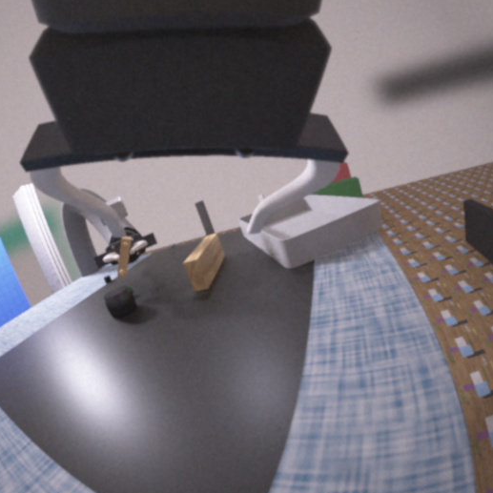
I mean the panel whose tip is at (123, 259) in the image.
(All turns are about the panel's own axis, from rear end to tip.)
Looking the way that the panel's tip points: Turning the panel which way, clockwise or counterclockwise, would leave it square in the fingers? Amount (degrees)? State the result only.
Clockwise, 30°

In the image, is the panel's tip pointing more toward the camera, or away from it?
Toward

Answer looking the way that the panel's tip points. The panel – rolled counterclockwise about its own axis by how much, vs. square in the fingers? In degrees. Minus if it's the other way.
+30

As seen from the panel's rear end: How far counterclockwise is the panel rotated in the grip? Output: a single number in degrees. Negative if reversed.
+30

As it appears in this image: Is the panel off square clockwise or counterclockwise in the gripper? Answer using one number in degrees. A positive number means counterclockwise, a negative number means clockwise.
-30
